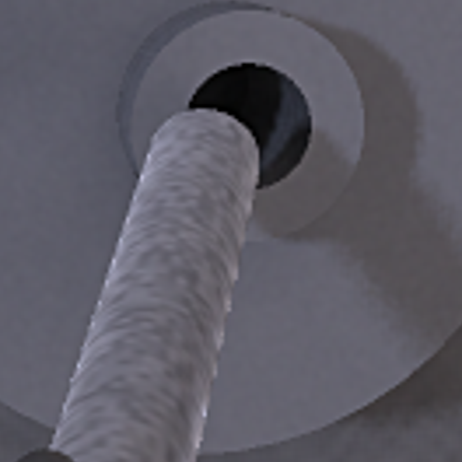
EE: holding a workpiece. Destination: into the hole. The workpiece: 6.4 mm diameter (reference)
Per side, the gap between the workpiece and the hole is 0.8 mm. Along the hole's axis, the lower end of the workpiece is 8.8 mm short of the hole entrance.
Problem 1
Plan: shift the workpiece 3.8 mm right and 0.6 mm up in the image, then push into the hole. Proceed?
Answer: No. Tilt the workpiece's rear end 13° right and 16° up in the image, pivoting on its tip. Then make that move, and slide it straight in.

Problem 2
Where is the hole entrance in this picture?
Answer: (247, 127)

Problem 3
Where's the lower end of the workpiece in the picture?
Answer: (205, 155)

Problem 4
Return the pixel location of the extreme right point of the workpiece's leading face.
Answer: (250, 160)

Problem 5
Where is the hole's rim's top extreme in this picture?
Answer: (249, 63)

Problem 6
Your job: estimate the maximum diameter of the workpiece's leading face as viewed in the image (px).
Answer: 90

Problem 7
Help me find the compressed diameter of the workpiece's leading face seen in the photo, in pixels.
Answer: 81

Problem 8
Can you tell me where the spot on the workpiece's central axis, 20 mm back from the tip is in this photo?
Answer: (161, 317)

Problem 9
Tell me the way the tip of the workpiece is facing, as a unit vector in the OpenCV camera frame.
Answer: [0.21, -0.42, 0.88]

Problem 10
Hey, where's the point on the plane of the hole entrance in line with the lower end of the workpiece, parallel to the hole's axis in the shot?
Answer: (186, 137)

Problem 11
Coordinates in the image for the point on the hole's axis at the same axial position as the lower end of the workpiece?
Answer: (270, 145)
